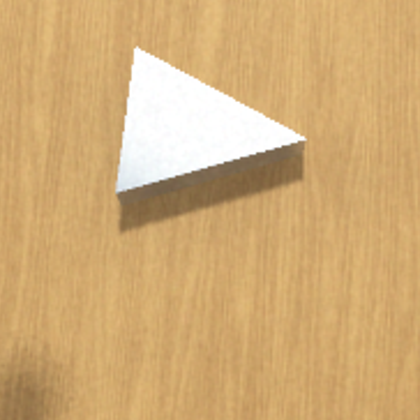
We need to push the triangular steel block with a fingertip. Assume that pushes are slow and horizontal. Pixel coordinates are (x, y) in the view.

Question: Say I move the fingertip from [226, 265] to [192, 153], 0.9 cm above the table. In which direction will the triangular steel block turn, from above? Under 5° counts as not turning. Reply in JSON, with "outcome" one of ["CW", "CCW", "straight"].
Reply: {"outcome": "straight"}
